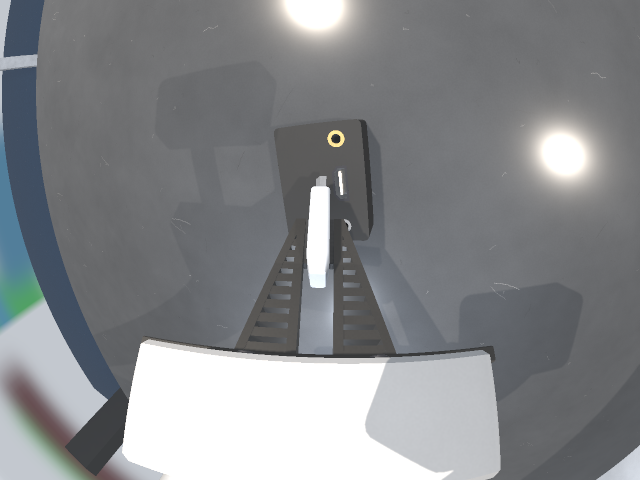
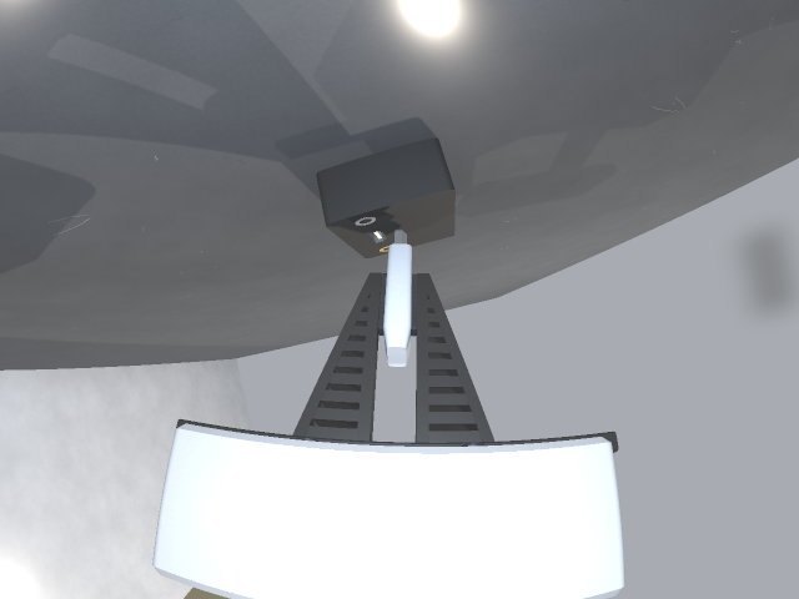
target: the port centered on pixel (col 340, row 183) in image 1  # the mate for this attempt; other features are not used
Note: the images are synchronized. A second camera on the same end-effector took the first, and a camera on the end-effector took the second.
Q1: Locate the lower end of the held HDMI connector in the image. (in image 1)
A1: (321, 186)

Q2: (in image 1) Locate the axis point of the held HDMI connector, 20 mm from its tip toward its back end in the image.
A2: (320, 220)

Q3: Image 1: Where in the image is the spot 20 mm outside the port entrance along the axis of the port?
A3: (329, 193)

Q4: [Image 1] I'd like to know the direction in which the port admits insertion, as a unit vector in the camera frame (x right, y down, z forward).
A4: [0.28, -0.39, 0.88]

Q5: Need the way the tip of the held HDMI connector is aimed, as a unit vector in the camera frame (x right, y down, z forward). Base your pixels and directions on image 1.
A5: [0.03, -0.81, 0.59]

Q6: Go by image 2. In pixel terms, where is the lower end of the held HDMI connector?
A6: (401, 243)

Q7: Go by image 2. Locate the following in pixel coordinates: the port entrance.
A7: (378, 236)

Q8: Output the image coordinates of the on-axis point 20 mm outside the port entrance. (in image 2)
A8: (390, 287)

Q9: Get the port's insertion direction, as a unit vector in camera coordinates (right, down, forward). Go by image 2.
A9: [-0.23, -0.97, 0.11]

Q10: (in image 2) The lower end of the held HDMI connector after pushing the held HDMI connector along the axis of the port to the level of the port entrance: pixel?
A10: (398, 231)

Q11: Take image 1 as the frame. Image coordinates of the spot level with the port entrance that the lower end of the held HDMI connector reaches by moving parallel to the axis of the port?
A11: (324, 184)

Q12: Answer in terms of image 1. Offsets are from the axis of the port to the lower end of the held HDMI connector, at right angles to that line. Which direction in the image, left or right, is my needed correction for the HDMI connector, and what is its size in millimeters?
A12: Right, 8 mm

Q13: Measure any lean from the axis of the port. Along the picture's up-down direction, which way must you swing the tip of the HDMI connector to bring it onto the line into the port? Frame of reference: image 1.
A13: Downward

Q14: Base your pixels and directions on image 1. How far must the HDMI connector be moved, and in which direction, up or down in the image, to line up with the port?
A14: 1 mm up

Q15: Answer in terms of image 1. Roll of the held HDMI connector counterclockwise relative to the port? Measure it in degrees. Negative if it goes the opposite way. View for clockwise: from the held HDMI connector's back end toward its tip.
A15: -11

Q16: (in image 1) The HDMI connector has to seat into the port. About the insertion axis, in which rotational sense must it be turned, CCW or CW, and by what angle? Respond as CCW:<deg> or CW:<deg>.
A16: CCW:11

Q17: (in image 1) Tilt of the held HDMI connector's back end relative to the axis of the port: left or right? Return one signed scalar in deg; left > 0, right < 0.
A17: -13

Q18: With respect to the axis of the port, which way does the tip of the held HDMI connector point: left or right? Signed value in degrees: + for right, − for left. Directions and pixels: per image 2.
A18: 12

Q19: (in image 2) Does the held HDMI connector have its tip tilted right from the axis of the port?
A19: yes
